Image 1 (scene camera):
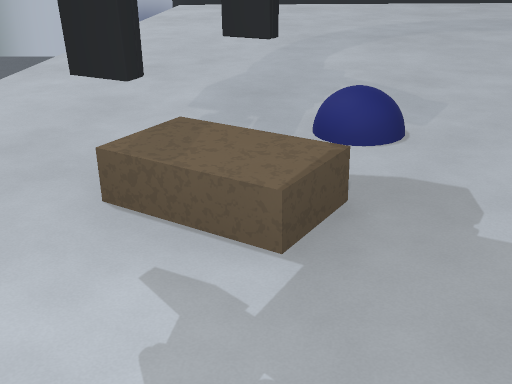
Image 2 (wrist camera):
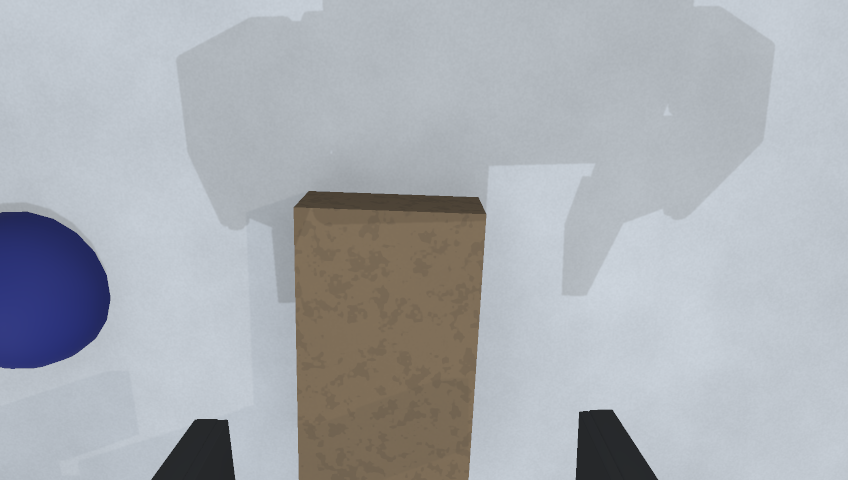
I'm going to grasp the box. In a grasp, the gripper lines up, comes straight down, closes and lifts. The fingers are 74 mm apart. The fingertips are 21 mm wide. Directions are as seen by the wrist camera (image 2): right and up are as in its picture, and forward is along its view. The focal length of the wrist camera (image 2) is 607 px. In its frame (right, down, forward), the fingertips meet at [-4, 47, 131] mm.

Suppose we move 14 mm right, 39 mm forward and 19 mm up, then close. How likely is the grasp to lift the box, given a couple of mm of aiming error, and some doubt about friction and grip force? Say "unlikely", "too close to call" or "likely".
unlikely

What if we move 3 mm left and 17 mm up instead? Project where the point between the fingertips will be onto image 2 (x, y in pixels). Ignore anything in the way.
[390, 378]

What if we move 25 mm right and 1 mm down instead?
[520, 463]

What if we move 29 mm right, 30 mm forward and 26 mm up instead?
[518, 318]

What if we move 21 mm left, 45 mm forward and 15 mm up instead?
[336, 352]

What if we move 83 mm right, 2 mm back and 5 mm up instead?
[792, 439]
